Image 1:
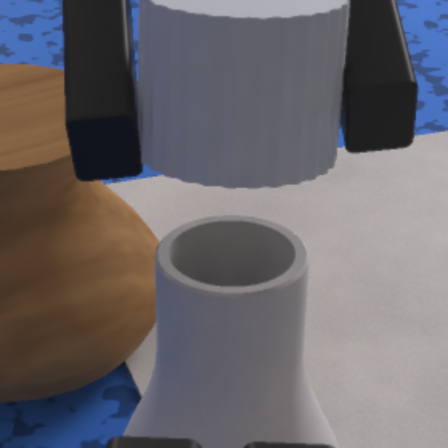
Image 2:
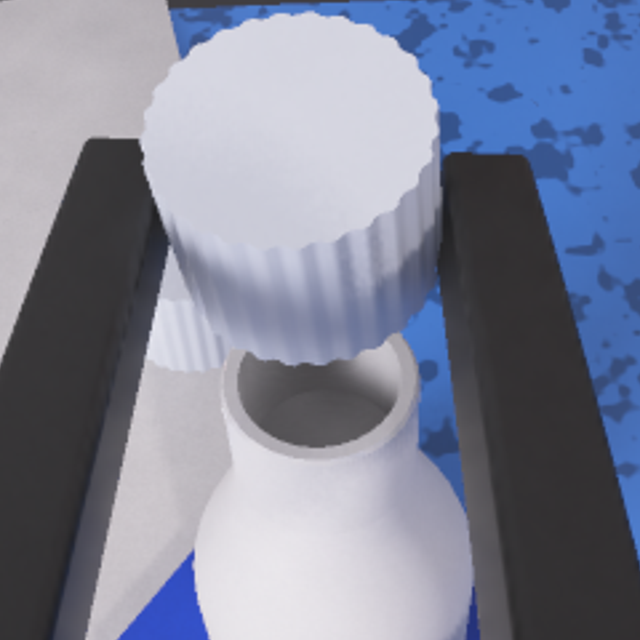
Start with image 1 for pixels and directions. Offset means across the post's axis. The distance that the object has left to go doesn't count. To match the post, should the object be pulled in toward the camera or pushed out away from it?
Pushed out
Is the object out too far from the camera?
No
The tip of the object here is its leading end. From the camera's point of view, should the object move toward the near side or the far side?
Toward the far side.
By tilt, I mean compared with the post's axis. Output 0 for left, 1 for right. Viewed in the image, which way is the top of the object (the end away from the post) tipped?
1
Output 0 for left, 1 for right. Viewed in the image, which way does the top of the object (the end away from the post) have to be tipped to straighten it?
0
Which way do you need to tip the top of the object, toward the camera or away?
toward
